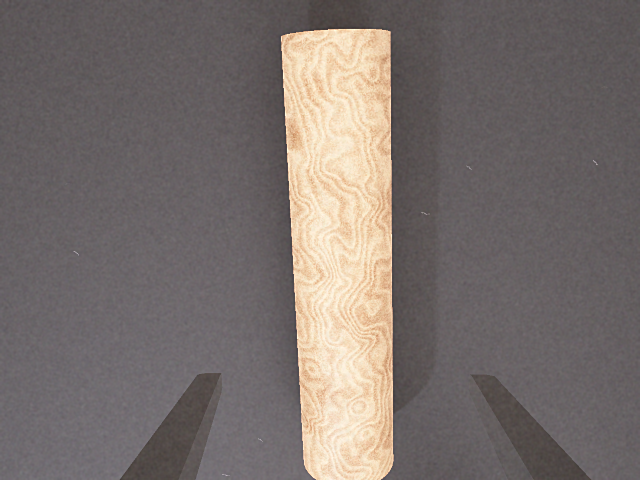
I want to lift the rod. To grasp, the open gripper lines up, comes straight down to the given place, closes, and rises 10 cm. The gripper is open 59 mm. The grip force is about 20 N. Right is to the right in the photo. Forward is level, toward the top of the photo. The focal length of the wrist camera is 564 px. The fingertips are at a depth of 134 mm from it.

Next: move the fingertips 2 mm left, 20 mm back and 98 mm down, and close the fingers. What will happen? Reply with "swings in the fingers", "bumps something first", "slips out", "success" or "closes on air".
success

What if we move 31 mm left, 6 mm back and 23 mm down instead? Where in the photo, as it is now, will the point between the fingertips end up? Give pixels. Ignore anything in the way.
[230, 360]

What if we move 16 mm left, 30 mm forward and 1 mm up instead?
[277, 261]

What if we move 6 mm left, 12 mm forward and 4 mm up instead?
[321, 340]
